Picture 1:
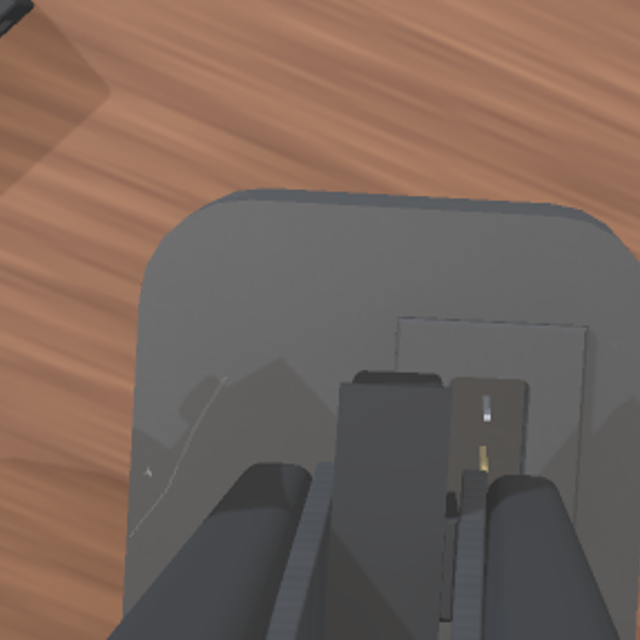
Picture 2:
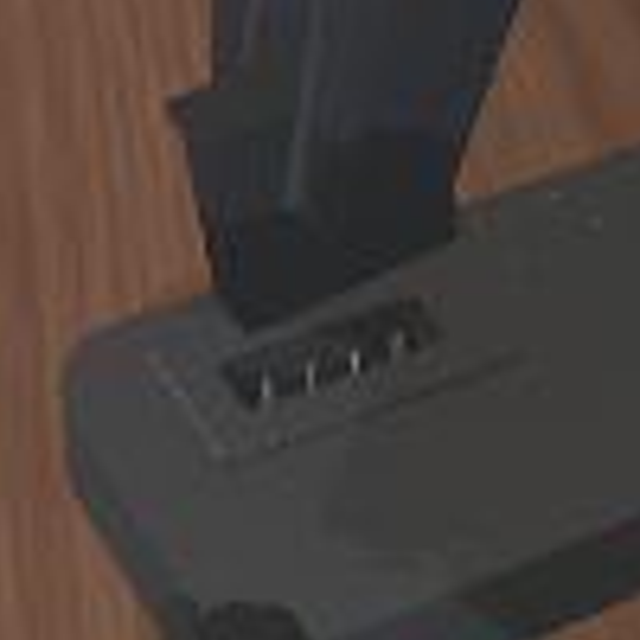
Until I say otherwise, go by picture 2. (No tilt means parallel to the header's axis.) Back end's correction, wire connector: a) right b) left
a
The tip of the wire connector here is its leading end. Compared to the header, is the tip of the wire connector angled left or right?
Right.
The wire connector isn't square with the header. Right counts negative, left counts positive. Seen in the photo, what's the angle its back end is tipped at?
7.4°
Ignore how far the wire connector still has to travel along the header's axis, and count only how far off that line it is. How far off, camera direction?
10.7 mm too close to the camera.
